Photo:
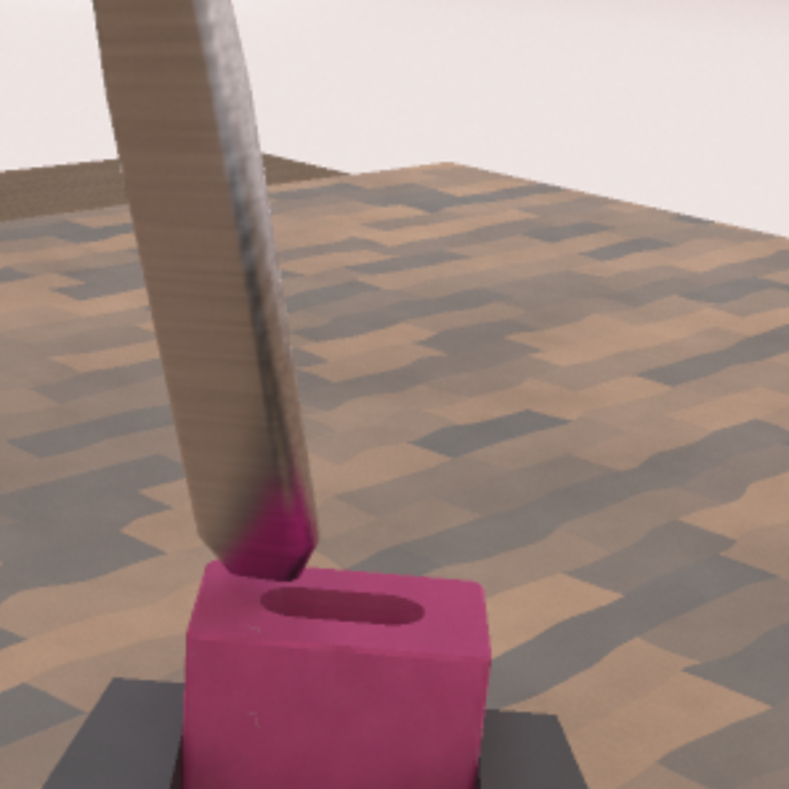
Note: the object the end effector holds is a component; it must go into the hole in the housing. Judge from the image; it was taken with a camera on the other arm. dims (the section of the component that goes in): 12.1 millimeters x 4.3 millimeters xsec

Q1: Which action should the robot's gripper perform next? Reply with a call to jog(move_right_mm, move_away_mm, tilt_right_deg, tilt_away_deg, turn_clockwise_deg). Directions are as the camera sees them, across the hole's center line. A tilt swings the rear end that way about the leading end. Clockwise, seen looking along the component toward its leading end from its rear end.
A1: jog(7.2, -3.0, 12, 11, -23)
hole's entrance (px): (342,605)
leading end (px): (265,571)
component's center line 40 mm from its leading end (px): (184,131)
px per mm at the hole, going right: 11.0
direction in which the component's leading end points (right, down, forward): [0.14, 0.77, 0.62]
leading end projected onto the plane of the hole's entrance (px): (264,587)
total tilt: 16.2 degrees
